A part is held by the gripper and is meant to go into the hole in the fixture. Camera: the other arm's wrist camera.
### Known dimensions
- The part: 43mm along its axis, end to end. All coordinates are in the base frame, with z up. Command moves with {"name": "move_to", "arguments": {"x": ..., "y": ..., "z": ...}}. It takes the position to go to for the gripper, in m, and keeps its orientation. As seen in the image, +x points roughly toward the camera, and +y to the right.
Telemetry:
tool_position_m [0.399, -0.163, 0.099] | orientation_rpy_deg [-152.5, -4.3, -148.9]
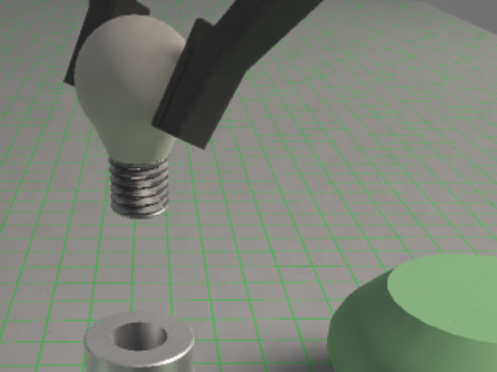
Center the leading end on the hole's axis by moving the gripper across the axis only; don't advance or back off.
{"name": "move_to", "arguments": {"x": 0.399, "y": -0.164, "z": 0.099}}
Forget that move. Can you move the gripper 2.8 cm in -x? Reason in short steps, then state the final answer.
Now at [0.399, -0.163, 0.099]
Move by [-0.028, 0.000, 0.000]
x: 0.399 - 0.028 = 0.371
y: -0.163 + 0.000 = -0.163
z: 0.099 + 0.000 = 0.099
So: {"name": "move_to", "arguments": {"x": 0.371, "y": -0.163, "z": 0.099}}
